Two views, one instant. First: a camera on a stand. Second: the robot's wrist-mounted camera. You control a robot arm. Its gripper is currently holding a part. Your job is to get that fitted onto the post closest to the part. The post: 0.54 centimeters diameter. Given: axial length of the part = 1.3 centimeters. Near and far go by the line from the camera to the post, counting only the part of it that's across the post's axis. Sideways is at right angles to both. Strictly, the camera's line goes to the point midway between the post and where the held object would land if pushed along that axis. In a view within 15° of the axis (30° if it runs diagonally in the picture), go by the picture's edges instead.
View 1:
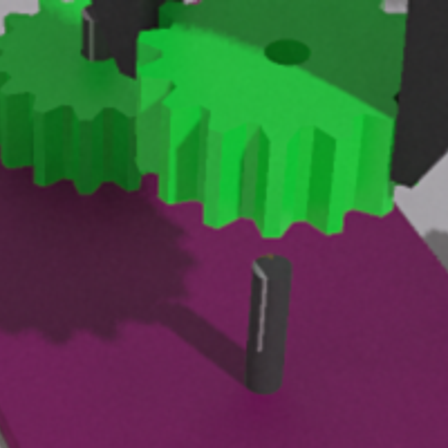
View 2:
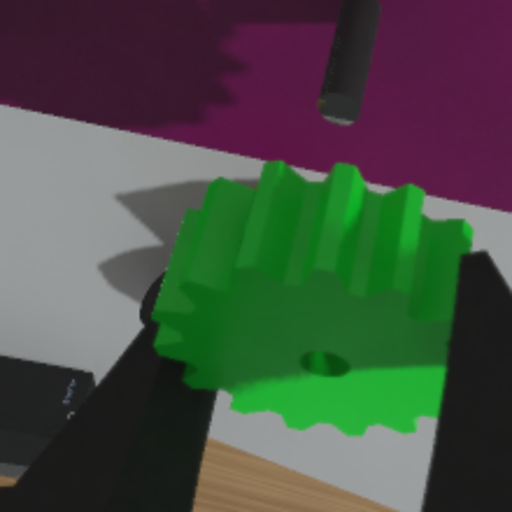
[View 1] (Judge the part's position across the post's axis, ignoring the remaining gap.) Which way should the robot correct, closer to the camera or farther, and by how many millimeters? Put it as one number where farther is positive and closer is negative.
+4.9 mm
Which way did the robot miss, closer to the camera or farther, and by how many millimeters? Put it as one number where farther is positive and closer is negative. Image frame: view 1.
-4.9 mm
